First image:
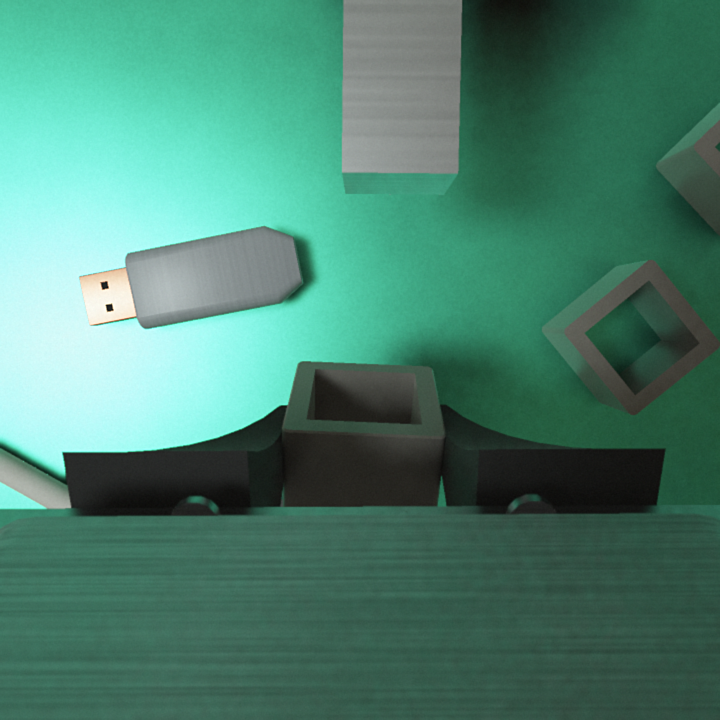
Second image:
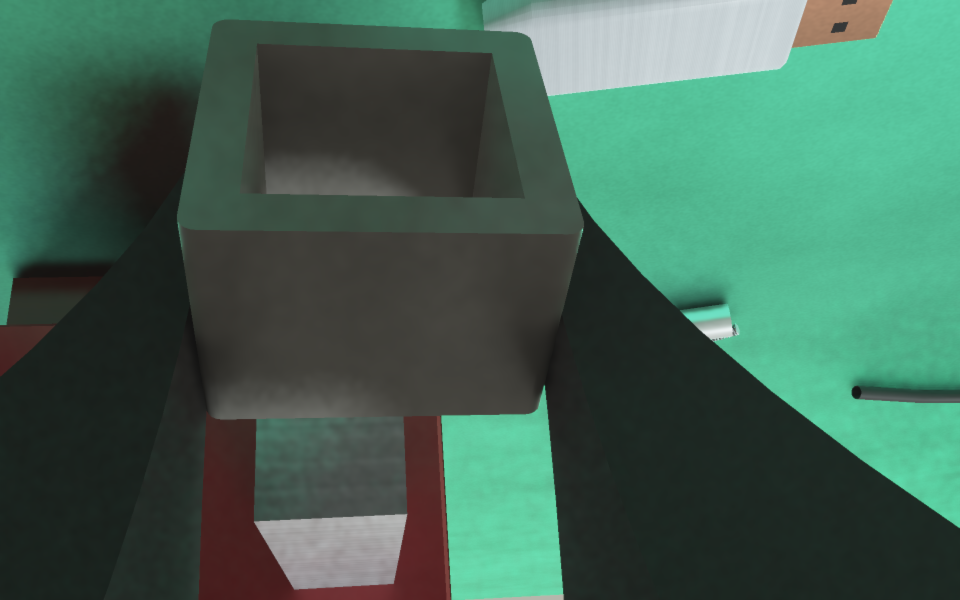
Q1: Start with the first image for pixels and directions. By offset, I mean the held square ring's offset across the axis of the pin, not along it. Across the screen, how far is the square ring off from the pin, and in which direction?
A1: 4.7 mm to the left
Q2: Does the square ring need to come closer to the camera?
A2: Yes.
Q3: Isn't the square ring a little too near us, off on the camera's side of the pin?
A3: No
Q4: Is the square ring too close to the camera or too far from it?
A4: Too far
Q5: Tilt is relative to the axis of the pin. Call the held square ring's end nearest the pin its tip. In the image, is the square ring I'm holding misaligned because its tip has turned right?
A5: Yes
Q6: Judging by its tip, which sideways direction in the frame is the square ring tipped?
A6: Right
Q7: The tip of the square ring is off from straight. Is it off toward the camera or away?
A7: toward
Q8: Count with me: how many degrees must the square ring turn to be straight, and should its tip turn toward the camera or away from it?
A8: 21 degrees, away from the camera.
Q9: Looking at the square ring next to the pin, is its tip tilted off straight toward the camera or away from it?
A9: Its tip is tilted off toward the camera.
